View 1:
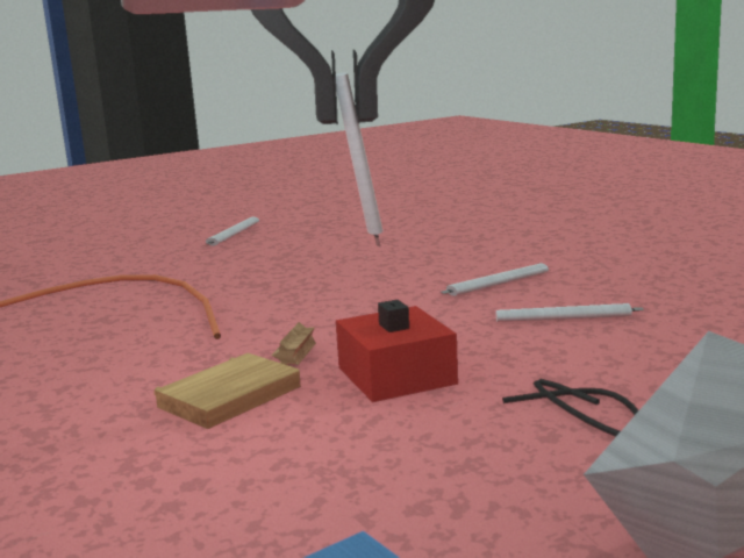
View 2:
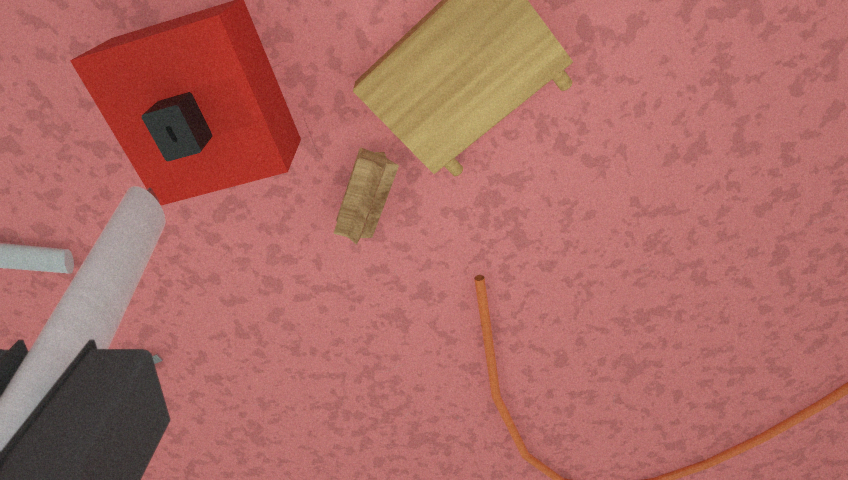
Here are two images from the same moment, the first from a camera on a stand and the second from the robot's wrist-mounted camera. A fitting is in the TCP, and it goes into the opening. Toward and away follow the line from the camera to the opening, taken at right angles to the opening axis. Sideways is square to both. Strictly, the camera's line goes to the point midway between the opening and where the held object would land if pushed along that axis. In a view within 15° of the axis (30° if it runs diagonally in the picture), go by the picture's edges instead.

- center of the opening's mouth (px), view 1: (393, 304)
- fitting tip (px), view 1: (378, 245)
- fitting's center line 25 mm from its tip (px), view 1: (366, 192)
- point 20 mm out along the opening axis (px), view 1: (390, 262)
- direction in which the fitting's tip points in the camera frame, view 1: [0.21, 0.92, 0.34]
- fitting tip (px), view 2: (153, 195)
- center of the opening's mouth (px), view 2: (171, 134)
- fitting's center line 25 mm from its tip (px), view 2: (122, 253)
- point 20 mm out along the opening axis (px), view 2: (140, 167)
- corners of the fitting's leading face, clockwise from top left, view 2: (146, 188), (151, 186), (160, 201), (156, 203)
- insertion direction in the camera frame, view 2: [-0.02, -0.53, 0.84]
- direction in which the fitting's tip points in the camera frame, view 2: [-0.18, -0.49, 0.86]
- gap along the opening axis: 2.71 cm
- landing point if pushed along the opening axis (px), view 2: (193, 146)
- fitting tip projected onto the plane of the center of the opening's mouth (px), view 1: (381, 303)
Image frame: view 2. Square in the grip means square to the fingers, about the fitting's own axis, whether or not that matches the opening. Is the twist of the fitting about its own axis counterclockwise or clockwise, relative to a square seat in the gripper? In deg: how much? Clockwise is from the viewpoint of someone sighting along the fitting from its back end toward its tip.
17° counterclockwise
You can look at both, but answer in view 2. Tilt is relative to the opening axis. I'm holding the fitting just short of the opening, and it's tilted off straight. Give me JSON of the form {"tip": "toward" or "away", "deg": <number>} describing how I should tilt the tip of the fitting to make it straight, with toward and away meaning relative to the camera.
{"tip": "toward", "deg": 8}
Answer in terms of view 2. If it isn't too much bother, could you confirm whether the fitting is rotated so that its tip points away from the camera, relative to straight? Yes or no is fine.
Yes
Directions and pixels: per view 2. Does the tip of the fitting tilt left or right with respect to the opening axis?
left
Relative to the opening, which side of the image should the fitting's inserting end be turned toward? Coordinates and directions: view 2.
Right
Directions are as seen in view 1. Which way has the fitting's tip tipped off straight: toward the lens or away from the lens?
Away from the lens, by 4°.
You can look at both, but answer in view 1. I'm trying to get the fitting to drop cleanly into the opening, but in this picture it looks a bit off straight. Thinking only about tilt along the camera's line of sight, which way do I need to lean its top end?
Away from the camera
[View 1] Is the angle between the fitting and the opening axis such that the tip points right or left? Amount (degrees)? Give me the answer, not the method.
9° right
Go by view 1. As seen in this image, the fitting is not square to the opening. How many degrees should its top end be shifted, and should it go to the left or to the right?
9 degrees, to the right
